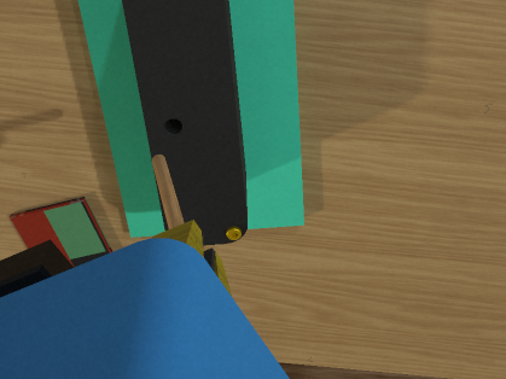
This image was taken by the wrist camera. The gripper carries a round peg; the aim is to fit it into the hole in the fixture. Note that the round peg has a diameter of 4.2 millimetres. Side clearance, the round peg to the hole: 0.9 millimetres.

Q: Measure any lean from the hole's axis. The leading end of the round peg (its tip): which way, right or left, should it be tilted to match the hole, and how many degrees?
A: Right, 11.3°

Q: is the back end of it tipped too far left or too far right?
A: right

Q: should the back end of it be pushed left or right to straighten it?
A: left

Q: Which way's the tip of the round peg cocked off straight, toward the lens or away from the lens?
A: Away

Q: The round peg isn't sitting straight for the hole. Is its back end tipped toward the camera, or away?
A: Toward

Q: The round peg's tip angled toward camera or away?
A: away

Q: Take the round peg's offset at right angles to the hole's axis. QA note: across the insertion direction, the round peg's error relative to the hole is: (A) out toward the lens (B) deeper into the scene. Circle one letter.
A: B

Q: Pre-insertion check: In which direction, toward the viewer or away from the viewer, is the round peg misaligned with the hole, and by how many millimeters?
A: Away from the viewer, 1.8 mm

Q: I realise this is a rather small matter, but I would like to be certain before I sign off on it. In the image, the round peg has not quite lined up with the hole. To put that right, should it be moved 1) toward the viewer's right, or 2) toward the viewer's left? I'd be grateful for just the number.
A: 1

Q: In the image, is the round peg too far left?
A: Yes
